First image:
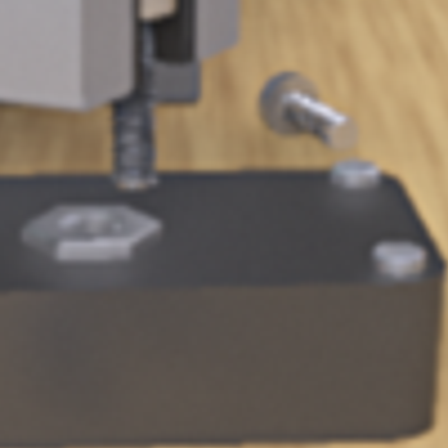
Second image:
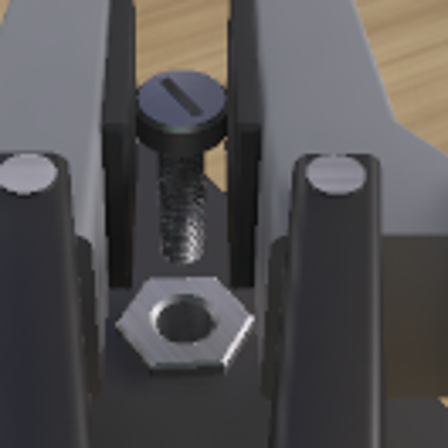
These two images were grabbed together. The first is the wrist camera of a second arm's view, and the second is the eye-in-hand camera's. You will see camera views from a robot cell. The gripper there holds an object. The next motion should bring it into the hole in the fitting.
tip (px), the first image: (135, 181)
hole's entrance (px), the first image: (92, 223)
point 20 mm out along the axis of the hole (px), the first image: (90, 37)
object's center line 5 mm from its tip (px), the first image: (133, 134)
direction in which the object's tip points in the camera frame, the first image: [0.05, 0.87, 0.48]
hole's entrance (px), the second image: (184, 318)
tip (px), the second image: (181, 249)
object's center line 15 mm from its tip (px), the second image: (181, 146)
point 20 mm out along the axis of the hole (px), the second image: (185, 179)
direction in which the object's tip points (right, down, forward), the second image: [0.00, 0.76, 0.65]
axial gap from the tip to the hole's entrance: 5.3 mm
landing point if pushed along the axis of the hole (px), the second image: (181, 283)
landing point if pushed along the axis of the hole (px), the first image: (135, 229)

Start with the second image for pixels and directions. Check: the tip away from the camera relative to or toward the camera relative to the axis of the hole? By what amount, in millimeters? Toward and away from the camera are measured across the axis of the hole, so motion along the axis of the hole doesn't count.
5.3 mm away

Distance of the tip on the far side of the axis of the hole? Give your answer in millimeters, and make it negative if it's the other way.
5.3

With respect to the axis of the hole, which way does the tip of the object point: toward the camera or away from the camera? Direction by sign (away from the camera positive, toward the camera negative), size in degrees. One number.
3

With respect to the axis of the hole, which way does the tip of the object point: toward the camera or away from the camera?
away
